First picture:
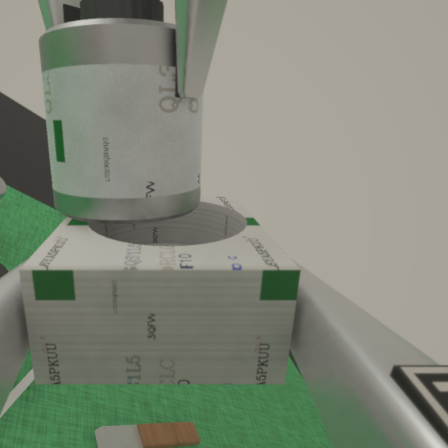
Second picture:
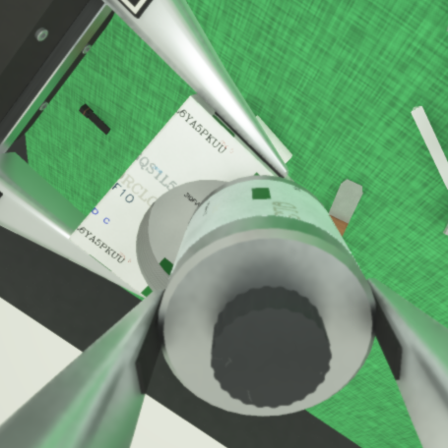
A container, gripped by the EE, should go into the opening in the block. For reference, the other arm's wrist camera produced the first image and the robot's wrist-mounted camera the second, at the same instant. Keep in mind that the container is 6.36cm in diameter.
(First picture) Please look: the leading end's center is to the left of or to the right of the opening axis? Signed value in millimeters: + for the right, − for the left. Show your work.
Leading end at (128, 205), opening at (166, 217)
Gap along the axis ≈ 1.9 mm
Pushed straight in, it lands at (128, 209)
Its miss has a component of 37.8 px to the left
Scale that way ≈ 2.31 px/mm
Offset = 37.8 / 2.31 = 16.4 mm
Final answer: -16.4
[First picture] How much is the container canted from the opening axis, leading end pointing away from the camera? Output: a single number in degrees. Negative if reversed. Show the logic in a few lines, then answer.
If it were straight, the container would be seen about 75° from end-on
It's seen about 77° from end-on
Its tail end leans 77 - 75 = 2° further from the camera, so its leading end points nearer to the camera
Final answer: -2
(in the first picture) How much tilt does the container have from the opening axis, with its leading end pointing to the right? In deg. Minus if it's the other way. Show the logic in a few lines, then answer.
Leading end at (128, 205)
50 mm back along its center line: (124, 85)
If it were straight, that would be at (125, 85)
The difference has a component of 0.5 px to the left
At about 2.48 px/mm, that's 0.5 / 2.48 = 0.2 mm
Its tail end leans asin(0.2 / 50) = 0° that way
Final answer: 0
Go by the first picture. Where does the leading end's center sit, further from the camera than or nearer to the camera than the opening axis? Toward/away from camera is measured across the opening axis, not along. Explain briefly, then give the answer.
The first picture: leading end at (128, 205), opening at (166, 217)
The second picture: leading end at (260, 247), opening at (211, 253)
Let g be the gap along the axis, d the offset away from the first picture's camera, and s the offset to the right in the first picture
s ≈ -16.4 mm
In the first picture it looks 5.4 mm out along the axis: 0.96 g + 0.29 d + 0.02 s = 5.4
In the second picture it looks 19.5 mm across the axis (right is positive): 0.89 d - 0.45 s = 19.5
Solving: g = 1.9 mm, d = 13.6 mm
Final answer: further
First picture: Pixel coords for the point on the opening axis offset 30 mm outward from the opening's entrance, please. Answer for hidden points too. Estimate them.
(167, 143)
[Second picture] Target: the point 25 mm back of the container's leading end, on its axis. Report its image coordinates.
(263, 273)
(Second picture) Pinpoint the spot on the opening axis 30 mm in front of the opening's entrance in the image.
(204, 284)
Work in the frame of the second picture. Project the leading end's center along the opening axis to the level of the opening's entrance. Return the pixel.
(260, 246)
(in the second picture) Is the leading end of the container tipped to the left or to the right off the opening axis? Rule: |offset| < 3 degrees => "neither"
neither
